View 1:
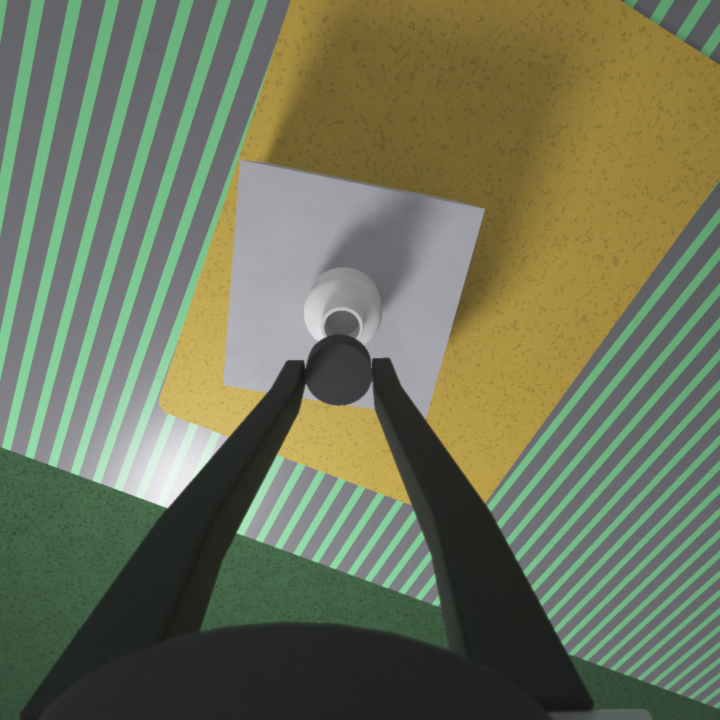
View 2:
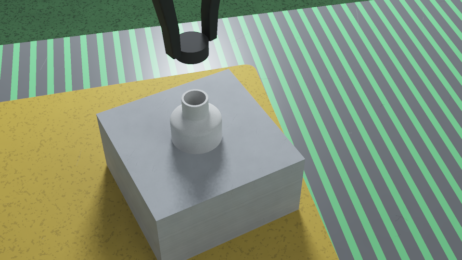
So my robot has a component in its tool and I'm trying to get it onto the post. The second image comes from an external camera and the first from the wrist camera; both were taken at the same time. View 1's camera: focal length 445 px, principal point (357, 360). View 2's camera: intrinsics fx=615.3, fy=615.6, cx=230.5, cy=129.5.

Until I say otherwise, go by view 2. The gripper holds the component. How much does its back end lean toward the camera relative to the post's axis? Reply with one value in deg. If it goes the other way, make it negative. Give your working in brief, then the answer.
If it were straight, the component would be seen about 52° from end-on
It's seen about 52° from end-on
Its back end leans 52 - 52 = 0°
So: 0
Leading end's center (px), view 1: (339, 364)
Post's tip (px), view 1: (342, 327)
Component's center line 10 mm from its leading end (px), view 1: (338, 374)
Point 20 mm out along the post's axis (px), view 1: (340, 341)
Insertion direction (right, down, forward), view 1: [-0.01, -0.39, 0.92]
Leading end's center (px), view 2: (191, 53)
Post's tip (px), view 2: (194, 97)
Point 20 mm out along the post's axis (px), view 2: (193, 78)
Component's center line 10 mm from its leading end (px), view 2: (191, 43)
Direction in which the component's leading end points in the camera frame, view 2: [0.00, 0.71, 0.70]
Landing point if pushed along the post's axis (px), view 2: (194, 97)
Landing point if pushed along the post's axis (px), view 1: (342, 329)
